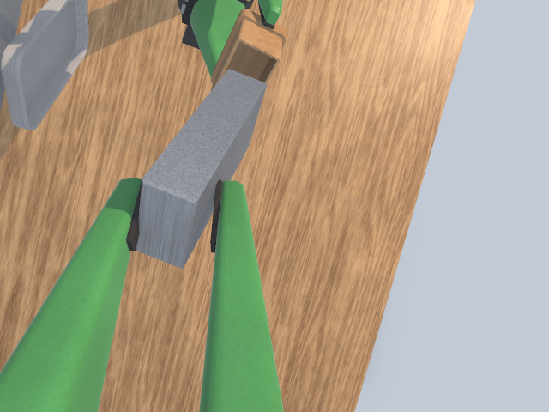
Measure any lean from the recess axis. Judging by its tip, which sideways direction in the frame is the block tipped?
Right

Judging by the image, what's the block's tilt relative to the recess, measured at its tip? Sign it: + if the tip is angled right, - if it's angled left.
12°

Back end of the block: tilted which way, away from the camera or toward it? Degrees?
Toward the camera, 2°

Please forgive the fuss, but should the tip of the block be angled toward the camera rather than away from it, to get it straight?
Yes

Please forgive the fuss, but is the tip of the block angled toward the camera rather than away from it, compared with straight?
No

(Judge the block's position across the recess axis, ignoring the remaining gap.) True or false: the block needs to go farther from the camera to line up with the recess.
False

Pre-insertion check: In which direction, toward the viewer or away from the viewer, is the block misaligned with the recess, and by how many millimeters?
Away from the viewer, 4 mm

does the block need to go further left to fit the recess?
yes

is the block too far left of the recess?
no

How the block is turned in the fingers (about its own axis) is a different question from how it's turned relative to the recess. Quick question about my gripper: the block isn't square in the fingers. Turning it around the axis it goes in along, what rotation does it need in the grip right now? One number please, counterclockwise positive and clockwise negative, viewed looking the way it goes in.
13°

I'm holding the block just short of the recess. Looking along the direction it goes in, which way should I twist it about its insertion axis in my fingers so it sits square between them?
Counterclockwise

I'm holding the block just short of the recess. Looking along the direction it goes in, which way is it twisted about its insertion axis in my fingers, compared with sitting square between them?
Clockwise

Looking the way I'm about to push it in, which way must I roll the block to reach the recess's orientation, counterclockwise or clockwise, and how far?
Clockwise, 12°.

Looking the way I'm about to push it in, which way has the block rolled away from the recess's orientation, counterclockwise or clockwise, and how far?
Counterclockwise, 12°.

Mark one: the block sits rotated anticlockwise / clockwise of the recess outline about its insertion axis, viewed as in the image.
anticlockwise
